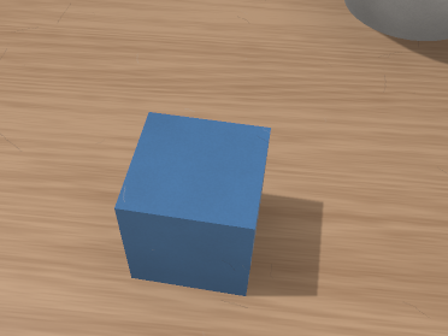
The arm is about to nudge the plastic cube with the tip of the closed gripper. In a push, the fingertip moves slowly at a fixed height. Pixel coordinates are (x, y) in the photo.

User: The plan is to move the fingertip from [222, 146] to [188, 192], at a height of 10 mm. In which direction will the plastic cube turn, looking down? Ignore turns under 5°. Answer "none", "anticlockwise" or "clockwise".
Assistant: anticlockwise
